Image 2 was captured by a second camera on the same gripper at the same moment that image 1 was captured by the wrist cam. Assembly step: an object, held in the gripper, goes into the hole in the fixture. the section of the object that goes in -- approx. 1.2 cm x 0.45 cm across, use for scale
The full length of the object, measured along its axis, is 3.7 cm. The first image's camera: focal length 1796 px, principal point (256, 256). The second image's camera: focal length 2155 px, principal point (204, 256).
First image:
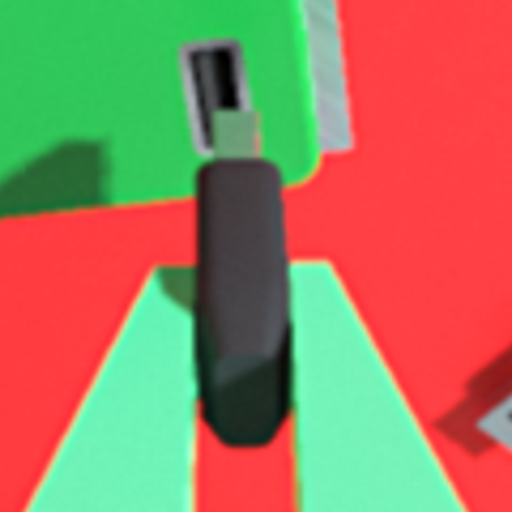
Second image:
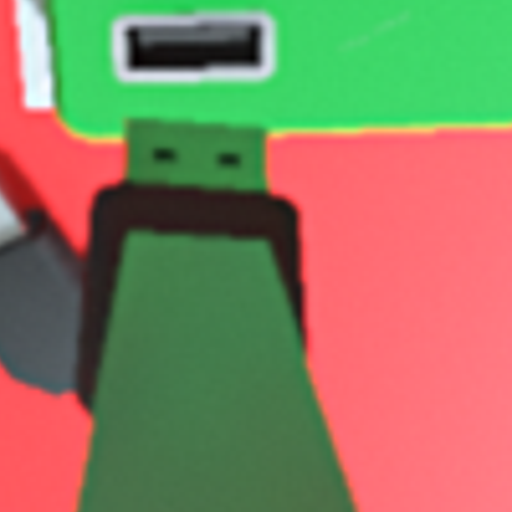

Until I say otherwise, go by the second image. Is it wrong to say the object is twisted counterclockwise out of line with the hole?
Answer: Yes
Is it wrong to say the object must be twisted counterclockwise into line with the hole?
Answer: No
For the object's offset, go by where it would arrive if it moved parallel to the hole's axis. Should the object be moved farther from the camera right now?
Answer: No
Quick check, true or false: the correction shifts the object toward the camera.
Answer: True
